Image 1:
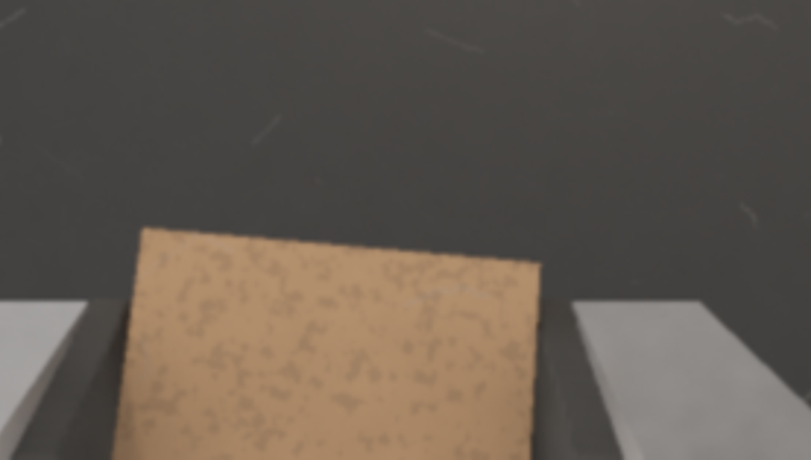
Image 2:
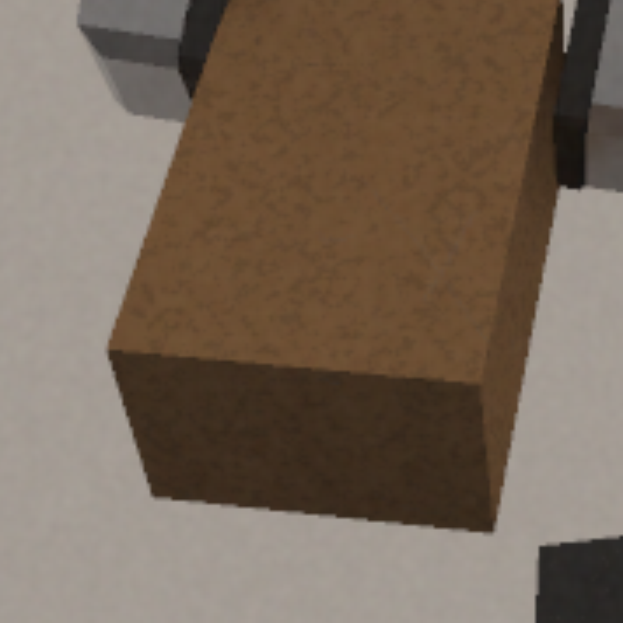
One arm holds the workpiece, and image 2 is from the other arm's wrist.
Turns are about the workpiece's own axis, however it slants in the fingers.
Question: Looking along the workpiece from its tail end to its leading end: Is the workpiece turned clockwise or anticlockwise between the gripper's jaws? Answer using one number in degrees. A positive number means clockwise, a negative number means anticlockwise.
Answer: 5
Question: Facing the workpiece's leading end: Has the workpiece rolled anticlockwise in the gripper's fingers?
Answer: Yes
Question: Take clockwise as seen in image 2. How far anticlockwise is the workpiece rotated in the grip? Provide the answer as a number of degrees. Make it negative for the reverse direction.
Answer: 5
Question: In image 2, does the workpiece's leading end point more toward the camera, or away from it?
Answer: Toward
